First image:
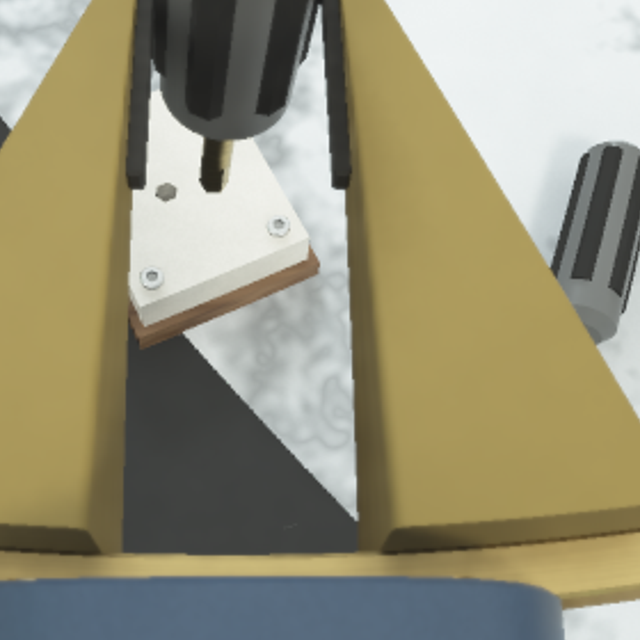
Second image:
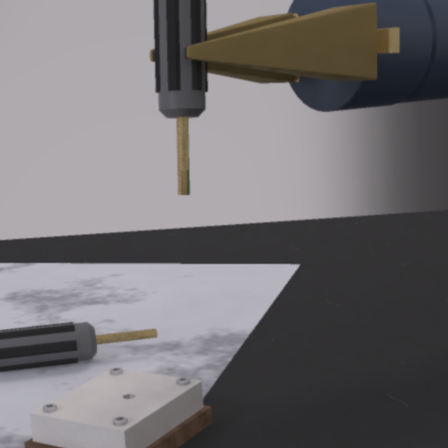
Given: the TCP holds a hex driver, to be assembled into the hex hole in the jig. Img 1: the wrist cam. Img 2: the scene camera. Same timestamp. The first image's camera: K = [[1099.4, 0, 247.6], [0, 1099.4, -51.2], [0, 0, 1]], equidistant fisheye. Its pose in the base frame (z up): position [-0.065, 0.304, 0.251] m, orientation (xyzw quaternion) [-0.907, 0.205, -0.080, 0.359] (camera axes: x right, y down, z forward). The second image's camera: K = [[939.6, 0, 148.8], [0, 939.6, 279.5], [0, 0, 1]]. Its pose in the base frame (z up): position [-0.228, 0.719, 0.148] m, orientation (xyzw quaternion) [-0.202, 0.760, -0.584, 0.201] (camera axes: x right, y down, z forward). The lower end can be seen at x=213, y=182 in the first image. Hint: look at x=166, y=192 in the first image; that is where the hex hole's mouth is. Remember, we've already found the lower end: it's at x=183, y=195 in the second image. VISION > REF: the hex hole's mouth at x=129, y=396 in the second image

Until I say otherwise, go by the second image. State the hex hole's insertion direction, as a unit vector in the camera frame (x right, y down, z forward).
[0.07, 0.97, 0.24]

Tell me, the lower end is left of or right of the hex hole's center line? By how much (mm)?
27.6 mm right

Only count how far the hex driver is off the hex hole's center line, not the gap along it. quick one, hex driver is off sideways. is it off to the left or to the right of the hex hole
to the right

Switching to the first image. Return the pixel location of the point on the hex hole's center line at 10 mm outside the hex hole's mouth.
x=163, y=170

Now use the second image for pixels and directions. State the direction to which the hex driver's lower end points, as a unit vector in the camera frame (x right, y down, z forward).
[0.03, 0.99, 0.11]

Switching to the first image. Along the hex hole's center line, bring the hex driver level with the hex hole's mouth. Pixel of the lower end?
x=222, y=346

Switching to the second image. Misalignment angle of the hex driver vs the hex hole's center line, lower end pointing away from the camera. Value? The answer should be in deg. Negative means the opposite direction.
-7

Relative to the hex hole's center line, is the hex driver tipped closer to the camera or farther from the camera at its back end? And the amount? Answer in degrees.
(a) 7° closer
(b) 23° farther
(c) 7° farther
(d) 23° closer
c

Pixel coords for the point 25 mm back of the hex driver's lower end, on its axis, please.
x=182, y=133

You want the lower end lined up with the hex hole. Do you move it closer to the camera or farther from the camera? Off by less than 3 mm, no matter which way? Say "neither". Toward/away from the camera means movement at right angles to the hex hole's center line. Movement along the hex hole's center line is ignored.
closer

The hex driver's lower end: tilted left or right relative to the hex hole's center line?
left

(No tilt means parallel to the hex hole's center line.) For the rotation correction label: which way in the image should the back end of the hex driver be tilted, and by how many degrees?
Left, 3°

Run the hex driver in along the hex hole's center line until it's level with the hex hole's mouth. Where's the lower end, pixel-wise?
x=194, y=364

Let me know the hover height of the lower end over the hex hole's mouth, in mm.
72.7

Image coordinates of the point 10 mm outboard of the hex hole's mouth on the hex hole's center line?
x=127, y=372

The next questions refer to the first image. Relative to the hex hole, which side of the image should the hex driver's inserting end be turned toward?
Right

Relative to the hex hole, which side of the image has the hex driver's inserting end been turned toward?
Left
